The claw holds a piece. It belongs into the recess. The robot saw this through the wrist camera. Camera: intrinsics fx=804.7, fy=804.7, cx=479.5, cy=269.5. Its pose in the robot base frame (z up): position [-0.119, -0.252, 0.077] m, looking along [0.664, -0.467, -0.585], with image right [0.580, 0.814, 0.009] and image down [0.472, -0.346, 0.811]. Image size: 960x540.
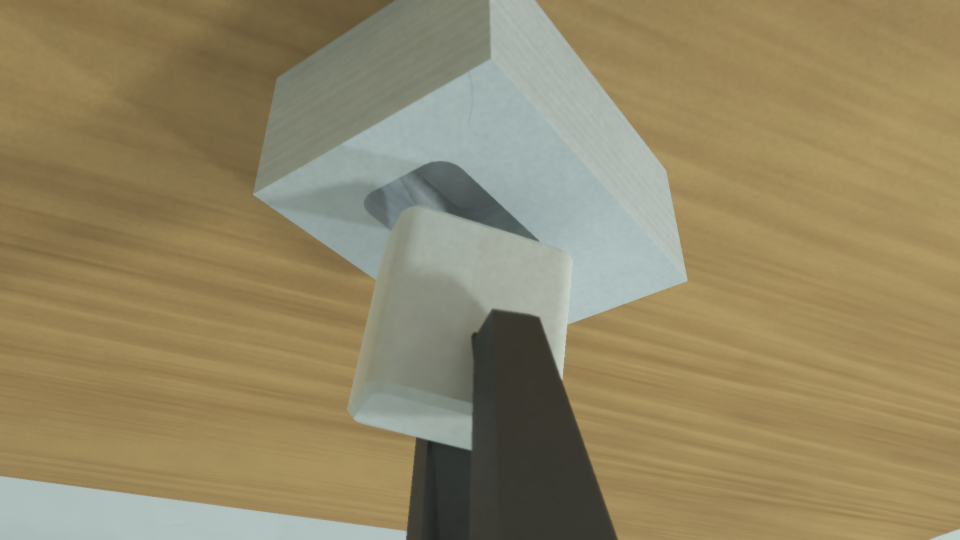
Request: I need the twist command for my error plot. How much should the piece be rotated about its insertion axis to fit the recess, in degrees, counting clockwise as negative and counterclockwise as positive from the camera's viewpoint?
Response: -34°
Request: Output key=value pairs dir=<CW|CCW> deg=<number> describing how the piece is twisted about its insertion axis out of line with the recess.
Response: dir=CCW deg=34
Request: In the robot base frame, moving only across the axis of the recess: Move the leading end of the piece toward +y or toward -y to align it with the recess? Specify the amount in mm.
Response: -y, 3.0 mm
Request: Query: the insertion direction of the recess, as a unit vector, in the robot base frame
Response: [0.00, 0.00, -1.00]
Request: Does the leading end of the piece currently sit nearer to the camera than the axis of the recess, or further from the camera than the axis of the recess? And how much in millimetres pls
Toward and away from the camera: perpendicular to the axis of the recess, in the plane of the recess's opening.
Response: nearer, 1.8 mm
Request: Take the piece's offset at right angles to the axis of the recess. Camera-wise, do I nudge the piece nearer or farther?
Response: farther
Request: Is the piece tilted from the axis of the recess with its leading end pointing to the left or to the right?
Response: right
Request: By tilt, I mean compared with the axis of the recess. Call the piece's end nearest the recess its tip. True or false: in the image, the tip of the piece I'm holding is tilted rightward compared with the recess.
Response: True
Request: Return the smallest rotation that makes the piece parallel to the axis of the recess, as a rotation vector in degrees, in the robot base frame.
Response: [-10, 0, 0]
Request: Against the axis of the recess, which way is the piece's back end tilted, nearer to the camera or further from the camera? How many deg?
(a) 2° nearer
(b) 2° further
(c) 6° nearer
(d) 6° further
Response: d
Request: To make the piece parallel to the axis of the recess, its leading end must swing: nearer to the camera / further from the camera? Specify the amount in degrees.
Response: further, 6°
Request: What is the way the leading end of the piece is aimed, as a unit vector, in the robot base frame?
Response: [0.00, 0.17, -0.99]
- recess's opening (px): [456, 227]
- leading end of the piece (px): [477, 248]
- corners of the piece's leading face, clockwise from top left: [413, 202], [569, 251], [533, 288], [390, 246]
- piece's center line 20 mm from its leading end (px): [450, 421]
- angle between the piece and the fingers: 16°
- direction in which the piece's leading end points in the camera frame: [0.13, -0.86, 0.50]
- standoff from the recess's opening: 4.4 mm
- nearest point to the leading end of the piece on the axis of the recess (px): [455, 258]
